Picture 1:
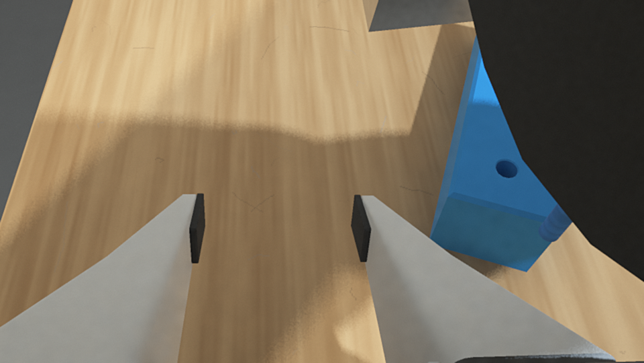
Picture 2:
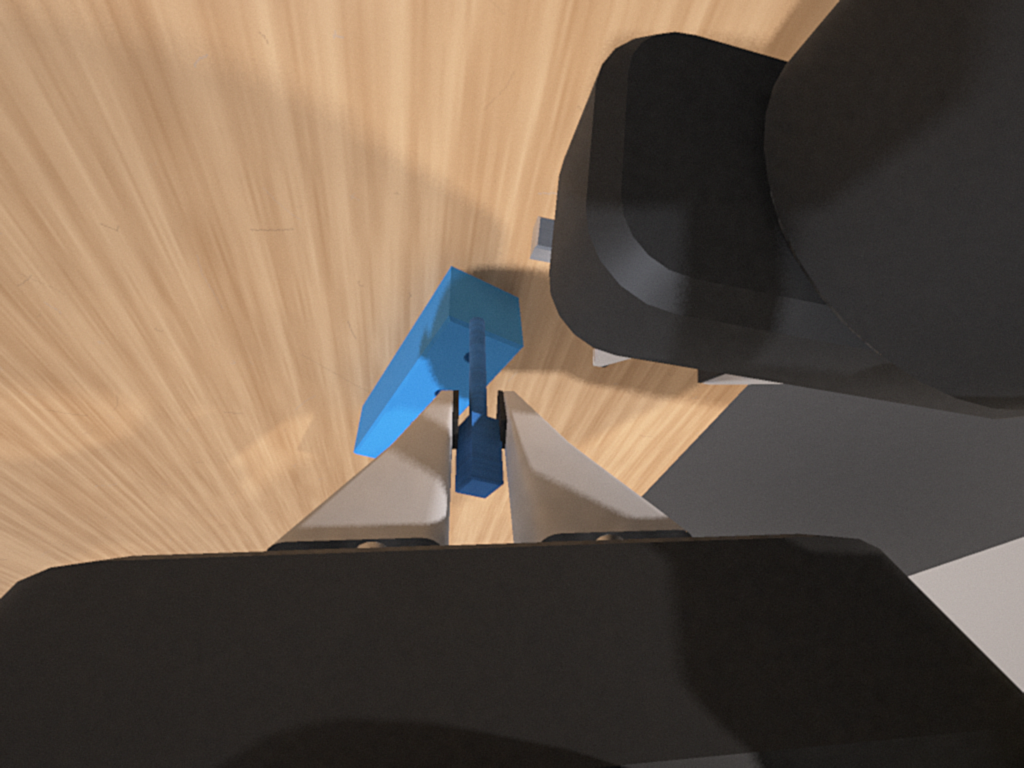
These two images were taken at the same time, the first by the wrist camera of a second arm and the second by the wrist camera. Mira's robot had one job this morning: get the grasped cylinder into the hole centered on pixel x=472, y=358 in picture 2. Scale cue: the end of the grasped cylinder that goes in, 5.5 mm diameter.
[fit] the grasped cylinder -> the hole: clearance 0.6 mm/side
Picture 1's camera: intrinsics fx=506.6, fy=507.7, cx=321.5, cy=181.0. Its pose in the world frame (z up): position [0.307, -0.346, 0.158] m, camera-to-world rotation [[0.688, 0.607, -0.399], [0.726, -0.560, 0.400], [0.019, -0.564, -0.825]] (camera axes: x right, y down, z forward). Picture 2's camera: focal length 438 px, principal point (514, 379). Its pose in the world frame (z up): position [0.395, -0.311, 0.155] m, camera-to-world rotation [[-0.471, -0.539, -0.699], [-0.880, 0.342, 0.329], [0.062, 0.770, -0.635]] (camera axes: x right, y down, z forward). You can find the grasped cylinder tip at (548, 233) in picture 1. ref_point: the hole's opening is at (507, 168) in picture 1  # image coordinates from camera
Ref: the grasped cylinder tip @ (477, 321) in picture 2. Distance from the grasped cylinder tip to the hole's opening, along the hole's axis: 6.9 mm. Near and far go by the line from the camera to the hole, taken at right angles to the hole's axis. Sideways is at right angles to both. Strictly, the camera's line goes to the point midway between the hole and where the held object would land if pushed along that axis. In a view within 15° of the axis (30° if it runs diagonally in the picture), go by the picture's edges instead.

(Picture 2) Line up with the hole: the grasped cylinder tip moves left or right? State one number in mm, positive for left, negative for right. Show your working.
Tip at (477, 321), hole at (472, 358)
Gap along the axis ≈ 6.9 mm
Pushed straight in, it lands at (477, 308)
Its miss has a component of 5.1 px right
Scale that way ≈ 2.57 px/mm
Offset = 5.1 / 2.57 = 2.0 mm
Answer: 2.0

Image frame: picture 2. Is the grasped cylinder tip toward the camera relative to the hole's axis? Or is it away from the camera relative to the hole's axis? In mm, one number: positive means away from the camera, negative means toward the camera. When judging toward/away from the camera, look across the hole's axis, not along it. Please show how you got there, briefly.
Picture 2: tip at (477, 321), hole at (472, 358)
Picture 1: tip at (548, 233), hole at (507, 168)
Let g be the gap along the axis, d the offset away from picture 2's camera, and s the offset to the right in picture 2
s ≈ 2.0 mm
In picture 2 it looks -12.9 mm out along the axis: 0.74 g + 0.67 d = -12.9
In picture 1 it looks 17.3 mm across the axis (right is positive): -0.7 d - 0.71 s = 17.3
Solving: g = 6.8 mm, d = -26.7 mm
Answer: -26.7

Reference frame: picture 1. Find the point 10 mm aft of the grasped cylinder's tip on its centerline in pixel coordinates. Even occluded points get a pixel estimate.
(563, 214)

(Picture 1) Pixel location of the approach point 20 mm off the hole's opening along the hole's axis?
(530, 126)

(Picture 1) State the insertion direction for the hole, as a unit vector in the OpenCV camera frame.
[-0.02, 0.56, 0.83]

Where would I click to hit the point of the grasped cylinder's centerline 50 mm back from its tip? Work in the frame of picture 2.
(478, 442)

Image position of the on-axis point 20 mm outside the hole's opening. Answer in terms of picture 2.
(472, 396)

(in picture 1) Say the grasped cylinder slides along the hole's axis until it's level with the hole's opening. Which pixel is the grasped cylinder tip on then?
(538, 245)
